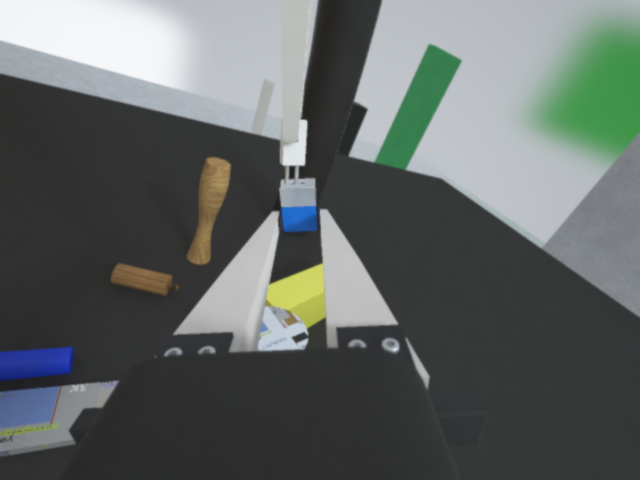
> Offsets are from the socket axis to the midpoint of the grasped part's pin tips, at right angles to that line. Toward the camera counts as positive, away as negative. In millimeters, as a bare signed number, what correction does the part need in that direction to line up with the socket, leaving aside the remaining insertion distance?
-7.1

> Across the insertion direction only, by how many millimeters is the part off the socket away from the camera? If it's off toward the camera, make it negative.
-7.1 mm

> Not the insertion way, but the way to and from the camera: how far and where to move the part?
7.1 mm farther from the camera

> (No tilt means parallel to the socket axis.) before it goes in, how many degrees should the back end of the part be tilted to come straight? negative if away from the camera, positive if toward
+8.7°

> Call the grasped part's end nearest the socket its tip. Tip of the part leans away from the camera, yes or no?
No

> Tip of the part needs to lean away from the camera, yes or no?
Yes

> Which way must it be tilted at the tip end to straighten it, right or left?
right

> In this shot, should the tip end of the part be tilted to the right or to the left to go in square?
It should be tilted to the right.

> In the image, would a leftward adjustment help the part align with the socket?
No
